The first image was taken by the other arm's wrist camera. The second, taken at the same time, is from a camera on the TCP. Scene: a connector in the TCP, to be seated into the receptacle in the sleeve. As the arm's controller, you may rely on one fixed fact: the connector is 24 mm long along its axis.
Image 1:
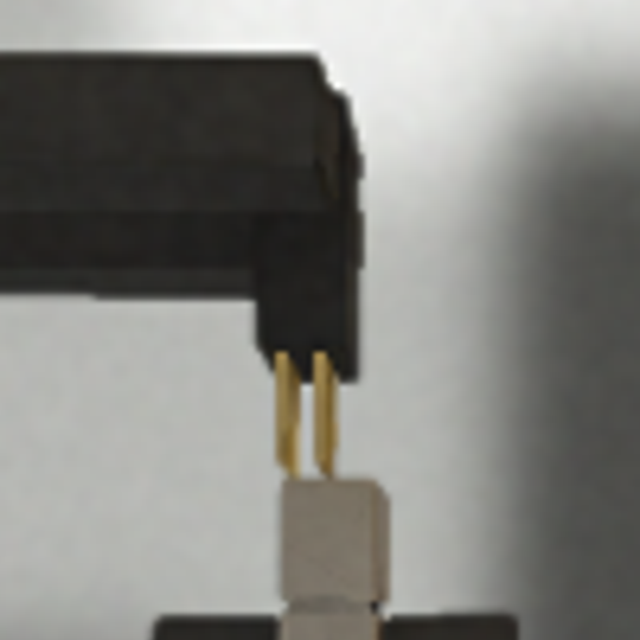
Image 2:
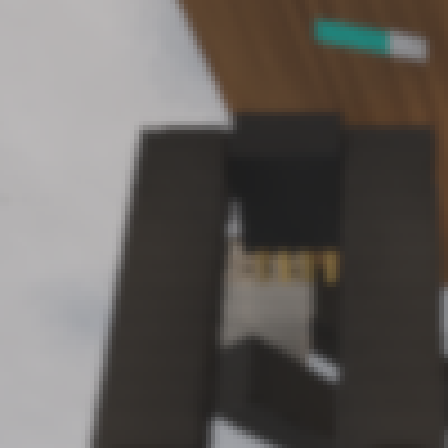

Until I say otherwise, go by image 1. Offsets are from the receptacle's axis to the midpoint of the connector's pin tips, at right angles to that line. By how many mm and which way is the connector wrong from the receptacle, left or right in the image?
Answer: 2.1 mm left

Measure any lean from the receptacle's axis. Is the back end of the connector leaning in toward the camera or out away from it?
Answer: away

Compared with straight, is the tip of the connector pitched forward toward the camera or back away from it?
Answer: The tip is pitched forward toward the camera.

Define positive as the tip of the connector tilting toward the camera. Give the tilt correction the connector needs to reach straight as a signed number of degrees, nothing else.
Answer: -4

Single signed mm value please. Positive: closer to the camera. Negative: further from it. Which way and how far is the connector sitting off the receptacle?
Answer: 4.2

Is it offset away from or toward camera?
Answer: Toward
